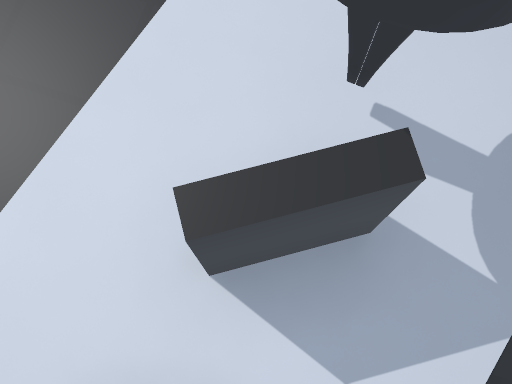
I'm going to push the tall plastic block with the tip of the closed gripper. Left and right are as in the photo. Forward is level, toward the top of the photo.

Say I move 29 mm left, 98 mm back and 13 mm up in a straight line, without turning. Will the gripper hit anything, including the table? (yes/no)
yes
